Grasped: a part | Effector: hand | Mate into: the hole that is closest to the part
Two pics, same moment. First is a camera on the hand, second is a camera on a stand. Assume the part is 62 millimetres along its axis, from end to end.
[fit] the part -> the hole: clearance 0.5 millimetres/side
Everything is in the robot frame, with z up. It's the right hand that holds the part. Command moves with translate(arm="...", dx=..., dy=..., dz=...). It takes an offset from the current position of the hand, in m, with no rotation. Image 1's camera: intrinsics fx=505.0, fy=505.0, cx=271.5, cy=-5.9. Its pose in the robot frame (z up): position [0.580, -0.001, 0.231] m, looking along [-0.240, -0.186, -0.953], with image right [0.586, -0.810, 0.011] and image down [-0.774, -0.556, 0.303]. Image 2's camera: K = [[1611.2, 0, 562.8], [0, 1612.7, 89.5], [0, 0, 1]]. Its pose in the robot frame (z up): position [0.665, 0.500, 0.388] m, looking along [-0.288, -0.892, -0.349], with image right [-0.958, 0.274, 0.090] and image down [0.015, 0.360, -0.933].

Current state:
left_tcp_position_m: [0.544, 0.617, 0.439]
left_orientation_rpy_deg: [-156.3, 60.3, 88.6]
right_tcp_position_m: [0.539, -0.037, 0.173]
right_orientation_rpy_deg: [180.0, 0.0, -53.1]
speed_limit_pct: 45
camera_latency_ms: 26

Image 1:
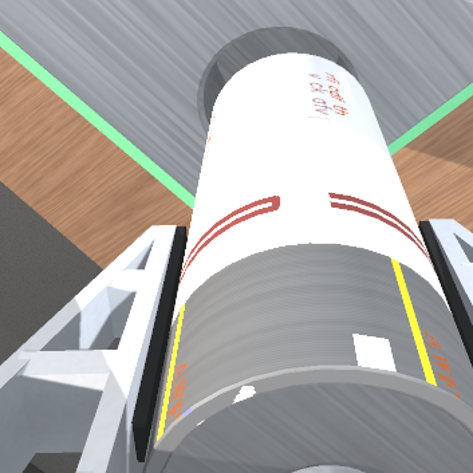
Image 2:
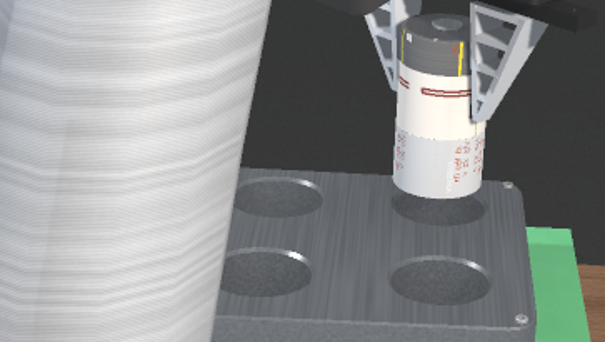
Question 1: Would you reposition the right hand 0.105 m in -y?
translate(arm="right", dx=0.000, dy=-0.105, dz=0.000)

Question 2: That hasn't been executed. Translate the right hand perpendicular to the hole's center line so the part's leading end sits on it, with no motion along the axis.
translate(arm="right", dx=-0.001, dy=0.002, dz=0.000)
